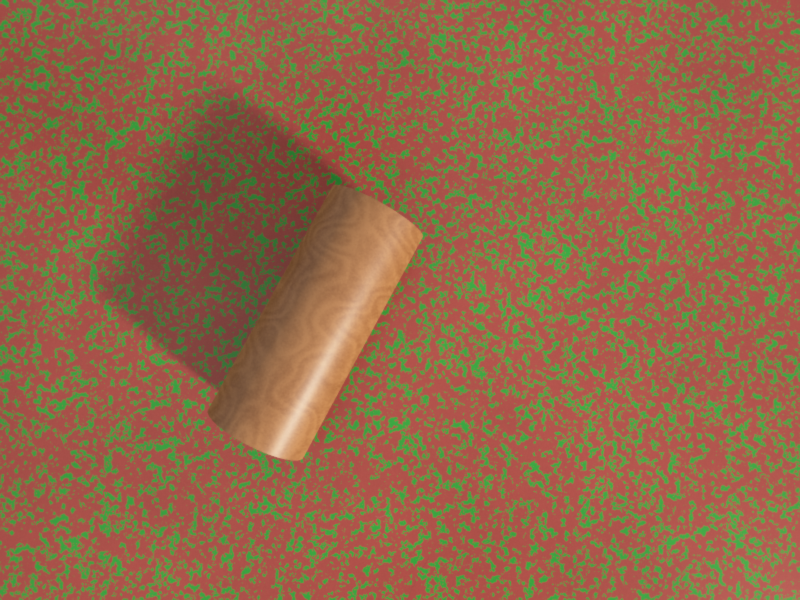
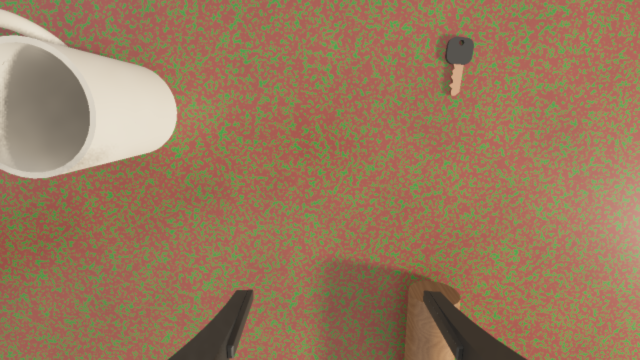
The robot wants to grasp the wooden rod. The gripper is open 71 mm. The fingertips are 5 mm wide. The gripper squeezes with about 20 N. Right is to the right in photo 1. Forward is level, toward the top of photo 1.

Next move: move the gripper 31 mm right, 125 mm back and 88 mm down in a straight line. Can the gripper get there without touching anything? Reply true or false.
true
